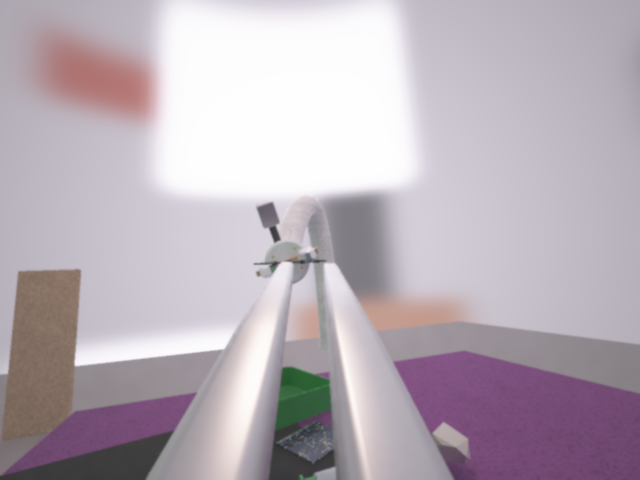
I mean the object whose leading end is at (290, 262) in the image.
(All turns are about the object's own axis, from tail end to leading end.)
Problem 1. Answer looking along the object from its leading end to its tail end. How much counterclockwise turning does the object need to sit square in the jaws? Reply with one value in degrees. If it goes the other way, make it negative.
19
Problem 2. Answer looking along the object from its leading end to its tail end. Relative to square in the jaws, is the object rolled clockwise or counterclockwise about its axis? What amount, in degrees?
clockwise, 19°
